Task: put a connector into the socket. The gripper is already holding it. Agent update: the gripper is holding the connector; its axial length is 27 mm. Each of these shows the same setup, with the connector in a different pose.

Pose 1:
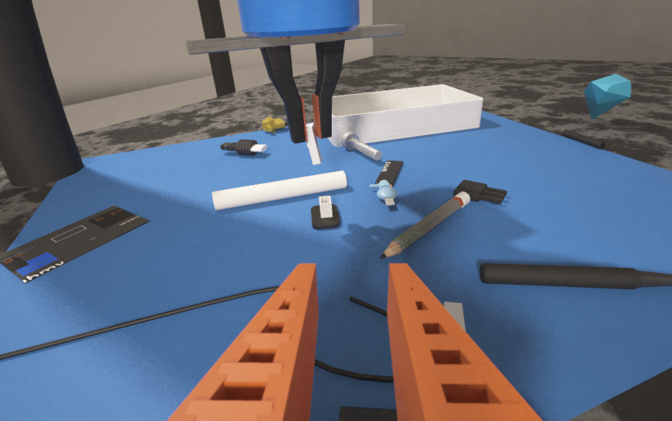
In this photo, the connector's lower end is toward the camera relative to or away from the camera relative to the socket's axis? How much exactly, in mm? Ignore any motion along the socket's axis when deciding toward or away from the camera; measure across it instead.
Away, 3 mm

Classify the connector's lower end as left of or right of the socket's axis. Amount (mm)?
Left, 3 mm

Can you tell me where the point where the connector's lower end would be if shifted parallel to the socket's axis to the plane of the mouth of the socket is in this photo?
[320, 198]

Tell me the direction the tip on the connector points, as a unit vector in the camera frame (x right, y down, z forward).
[0.20, 0.86, 0.47]

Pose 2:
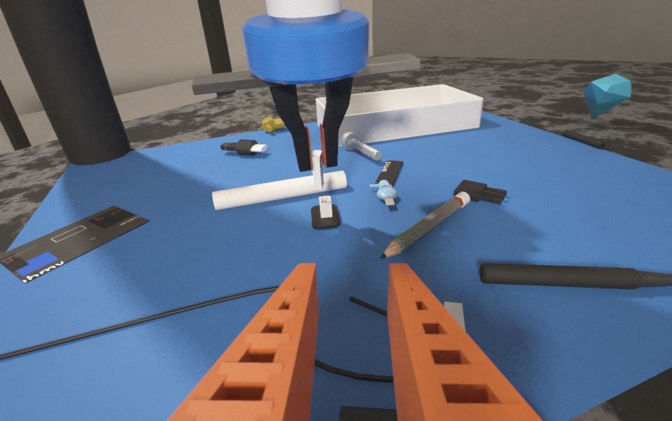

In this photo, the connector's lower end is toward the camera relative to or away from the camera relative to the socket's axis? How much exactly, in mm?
Toward, 2 mm

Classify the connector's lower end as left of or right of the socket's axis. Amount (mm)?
Left, 3 mm

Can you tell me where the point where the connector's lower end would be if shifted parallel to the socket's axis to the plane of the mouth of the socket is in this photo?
[320, 201]

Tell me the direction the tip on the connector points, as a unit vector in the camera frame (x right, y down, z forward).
[0.04, 0.82, 0.58]

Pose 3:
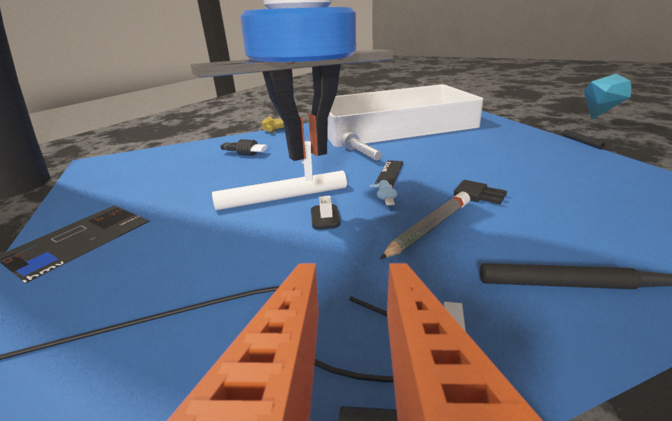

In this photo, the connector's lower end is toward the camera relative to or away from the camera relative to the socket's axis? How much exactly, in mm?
Away, 8 mm

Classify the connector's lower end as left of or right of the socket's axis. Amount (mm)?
Left, 11 mm

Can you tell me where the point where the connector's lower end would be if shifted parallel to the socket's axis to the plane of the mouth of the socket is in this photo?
[310, 196]

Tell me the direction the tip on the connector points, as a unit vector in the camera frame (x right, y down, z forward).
[0.03, 0.89, 0.45]

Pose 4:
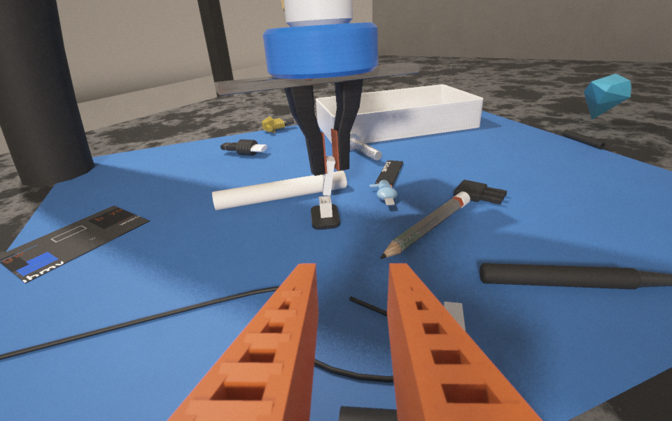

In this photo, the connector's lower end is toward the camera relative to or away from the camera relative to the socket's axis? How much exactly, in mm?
0 mm

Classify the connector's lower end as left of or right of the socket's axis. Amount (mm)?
Right, 1 mm

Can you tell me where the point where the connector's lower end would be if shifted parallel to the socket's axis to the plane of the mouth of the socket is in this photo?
[326, 199]

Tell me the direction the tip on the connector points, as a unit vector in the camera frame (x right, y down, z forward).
[-0.12, 0.88, 0.45]
